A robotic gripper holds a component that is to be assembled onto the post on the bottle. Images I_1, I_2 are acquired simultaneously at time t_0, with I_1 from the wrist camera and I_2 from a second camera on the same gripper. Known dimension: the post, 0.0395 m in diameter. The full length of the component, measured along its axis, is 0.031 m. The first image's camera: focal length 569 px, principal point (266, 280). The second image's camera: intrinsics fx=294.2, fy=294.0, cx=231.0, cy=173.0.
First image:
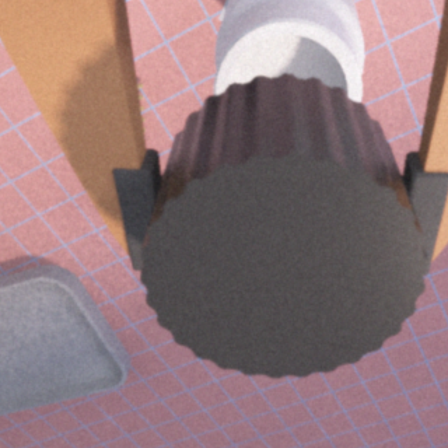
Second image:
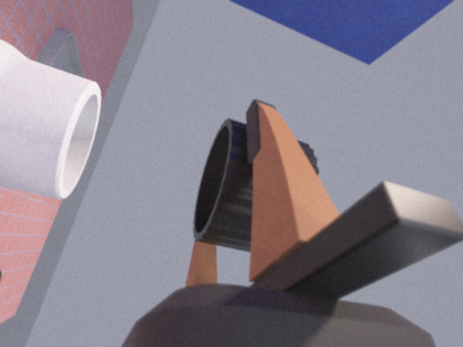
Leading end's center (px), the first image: (279, 186)
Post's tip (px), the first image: (287, 97)
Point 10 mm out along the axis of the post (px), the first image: (286, 113)
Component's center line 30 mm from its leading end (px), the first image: (283, 279)
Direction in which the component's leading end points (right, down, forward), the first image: [0.00, -0.63, 0.77]
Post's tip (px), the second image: (82, 142)
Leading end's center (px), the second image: (210, 178)
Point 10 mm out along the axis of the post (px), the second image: (113, 150)
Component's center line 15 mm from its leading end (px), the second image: (247, 188)
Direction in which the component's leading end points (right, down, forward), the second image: [-0.94, -0.25, -0.24]
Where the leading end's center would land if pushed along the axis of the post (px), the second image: (82, 142)
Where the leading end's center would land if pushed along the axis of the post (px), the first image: (285, 98)
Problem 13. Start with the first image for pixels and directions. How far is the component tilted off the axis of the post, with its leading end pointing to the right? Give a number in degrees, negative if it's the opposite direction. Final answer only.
-3
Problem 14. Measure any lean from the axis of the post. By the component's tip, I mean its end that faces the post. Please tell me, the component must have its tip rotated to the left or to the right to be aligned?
To the right.
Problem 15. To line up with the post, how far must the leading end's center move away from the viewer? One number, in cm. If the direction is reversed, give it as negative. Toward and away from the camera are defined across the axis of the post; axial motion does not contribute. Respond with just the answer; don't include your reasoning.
-0.02
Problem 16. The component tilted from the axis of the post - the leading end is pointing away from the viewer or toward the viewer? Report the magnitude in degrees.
Away, 1°
